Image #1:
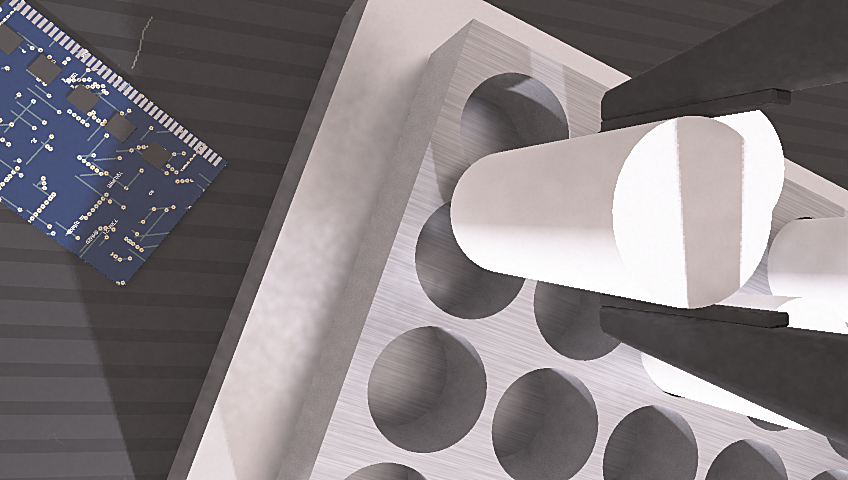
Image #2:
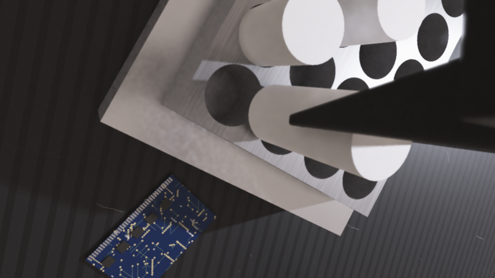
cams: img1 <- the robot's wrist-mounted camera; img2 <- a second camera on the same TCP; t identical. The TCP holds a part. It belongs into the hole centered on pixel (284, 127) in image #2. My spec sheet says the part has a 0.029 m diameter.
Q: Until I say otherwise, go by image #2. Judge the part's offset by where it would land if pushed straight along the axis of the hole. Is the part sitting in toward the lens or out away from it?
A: in
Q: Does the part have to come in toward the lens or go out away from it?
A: out
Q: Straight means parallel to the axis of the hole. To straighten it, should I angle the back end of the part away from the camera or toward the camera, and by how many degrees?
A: Toward the camera, 3 degrees
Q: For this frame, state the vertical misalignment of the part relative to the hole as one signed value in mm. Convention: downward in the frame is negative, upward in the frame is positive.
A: +5.5 mm
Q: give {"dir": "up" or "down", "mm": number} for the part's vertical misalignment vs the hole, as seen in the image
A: {"dir": "up", "mm": 5.5}
